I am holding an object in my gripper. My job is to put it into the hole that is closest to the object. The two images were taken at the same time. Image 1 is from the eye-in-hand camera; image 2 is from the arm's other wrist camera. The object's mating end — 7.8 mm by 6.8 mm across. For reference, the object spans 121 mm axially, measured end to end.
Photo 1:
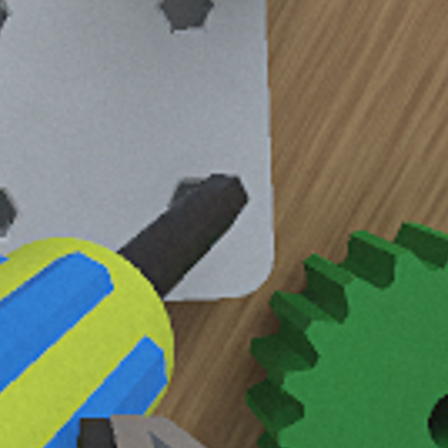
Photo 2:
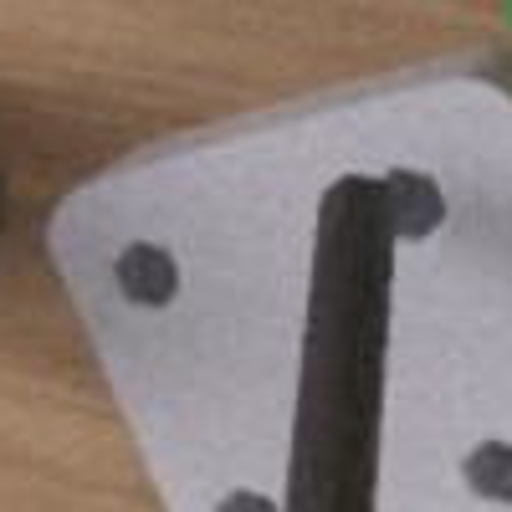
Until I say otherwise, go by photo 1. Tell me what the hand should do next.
Tilt the object's rear end 24 deg to the right and 6 deg toward the top of the picture, pivoting on its tip. Turn it 4 deg anticlockwise, as seen from its rear end. Move the object 3.4 mm to the left and 2.3 mm toward the bottom of the picture. Then guide it straight in.
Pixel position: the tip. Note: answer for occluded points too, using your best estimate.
(225, 195)
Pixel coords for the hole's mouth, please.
(195, 205)
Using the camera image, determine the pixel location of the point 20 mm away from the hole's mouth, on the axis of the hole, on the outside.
(221, 222)
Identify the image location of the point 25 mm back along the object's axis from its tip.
(183, 234)
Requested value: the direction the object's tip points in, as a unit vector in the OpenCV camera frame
[0.43, -0.16, 0.89]
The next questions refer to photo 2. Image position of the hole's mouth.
(407, 207)
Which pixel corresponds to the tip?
(359, 197)
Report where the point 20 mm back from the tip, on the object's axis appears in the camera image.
(346, 330)
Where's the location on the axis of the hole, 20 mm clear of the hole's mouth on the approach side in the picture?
(346, 269)
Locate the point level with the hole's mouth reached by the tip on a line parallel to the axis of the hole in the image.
(377, 181)
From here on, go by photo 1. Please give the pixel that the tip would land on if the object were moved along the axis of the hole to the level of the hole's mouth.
(217, 191)
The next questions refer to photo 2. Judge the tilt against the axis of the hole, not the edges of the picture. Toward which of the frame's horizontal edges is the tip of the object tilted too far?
Toward the top edge
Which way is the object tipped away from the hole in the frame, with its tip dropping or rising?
rising
